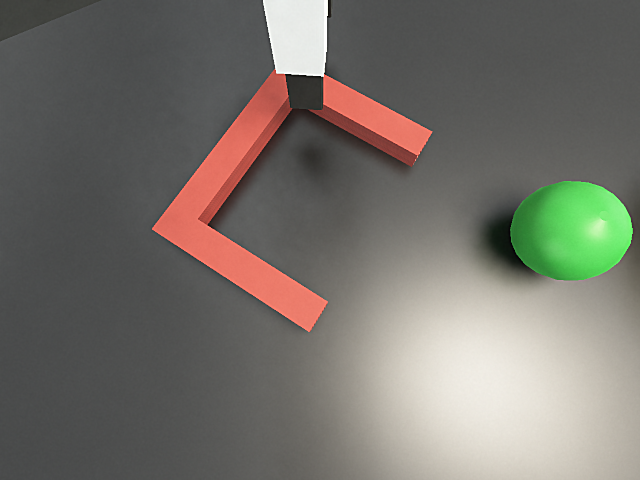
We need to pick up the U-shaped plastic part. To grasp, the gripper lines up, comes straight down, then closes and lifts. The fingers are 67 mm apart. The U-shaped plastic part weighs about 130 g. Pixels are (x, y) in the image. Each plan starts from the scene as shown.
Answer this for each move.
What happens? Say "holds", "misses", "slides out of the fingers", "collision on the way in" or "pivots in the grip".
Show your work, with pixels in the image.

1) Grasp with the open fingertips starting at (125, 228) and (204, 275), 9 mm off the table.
Way in: a finger hits the U-shaped plastic part at (218, 272).
Answer: collision on the way in

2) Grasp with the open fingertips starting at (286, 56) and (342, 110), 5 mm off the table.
Way in: a finger hits the U-shaped plastic part at (334, 109).
Answer: collision on the way in

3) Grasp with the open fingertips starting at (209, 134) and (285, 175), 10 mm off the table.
Way in: clear.
The fingers overlap it by 8 mm from their tips.
Width at the pads: 22 mm
Once gripped, the pads press on it head-on.
Weight: about 130 g
Center of mass: (278, 172), 36 mm horizontally from the middle of where it's gripped
The pads can hold that.
Answer: holds

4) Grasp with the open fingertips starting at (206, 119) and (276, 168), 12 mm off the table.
Way in: clear.
The fingers overlap it by 6 mm from their tips.
Width at the pads: 23 mm
Once gripped, the pads press on it head-on.
Weight: about 130 g
Center of mass: (278, 172), 35 mm horizontally from the middle of where it's gripped
The pads can hold that.
Answer: holds

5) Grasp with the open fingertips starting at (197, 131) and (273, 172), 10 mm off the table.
Way in: clear.
The fingers overlap it by 8 mm from their tips.
Width at the pads: 22 mm
Once gripped, the pads press on it head-on.
Weight: about 130 g
Center of mass: (278, 172), 36 mm horizontally from the middle of where it's gripped
The pads can hold that.
Answer: holds

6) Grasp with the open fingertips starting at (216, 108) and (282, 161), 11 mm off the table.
Way in: clear.
The fingers overlap it by 7 mm from their tips.
Width at the pads: 24 mm
Once gripped, the pads press on it head-on.
Weight: about 130 g
Center of mass: (278, 172), 38 mm horizontally from the middle of where it's gripped
The pads can hold that.
Answer: holds
